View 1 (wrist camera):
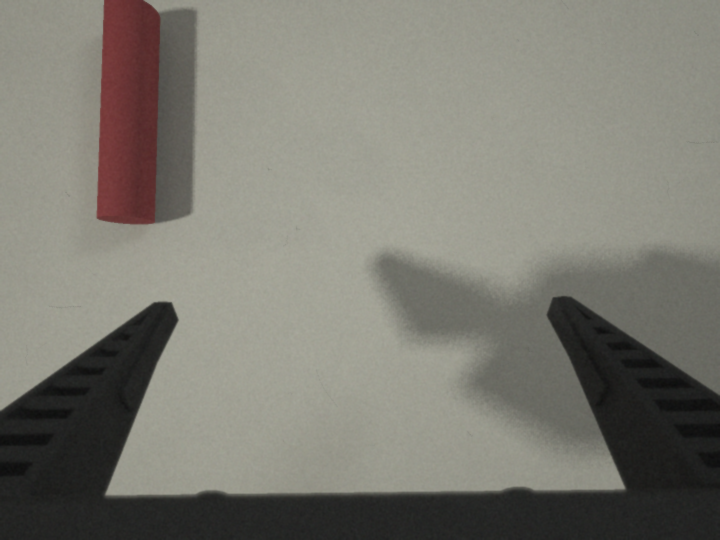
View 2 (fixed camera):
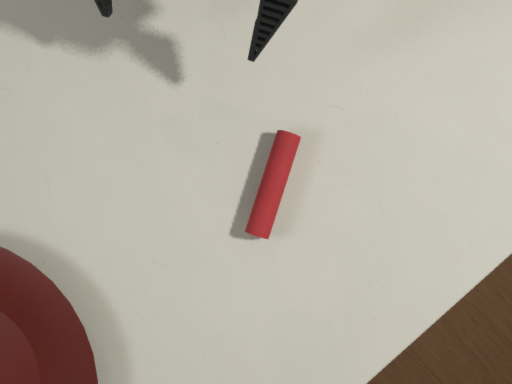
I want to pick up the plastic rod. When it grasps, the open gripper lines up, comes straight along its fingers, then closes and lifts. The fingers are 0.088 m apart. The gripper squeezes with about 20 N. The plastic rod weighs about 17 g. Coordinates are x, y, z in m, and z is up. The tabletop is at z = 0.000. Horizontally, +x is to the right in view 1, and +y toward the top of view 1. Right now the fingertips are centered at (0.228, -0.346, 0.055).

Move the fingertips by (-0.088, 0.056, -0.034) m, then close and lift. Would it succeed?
No

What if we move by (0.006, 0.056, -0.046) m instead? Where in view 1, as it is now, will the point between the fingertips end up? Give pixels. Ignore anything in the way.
(379, 146)

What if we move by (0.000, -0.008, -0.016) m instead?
(362, 334)

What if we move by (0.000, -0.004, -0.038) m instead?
(362, 315)

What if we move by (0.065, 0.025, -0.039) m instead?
(556, 229)
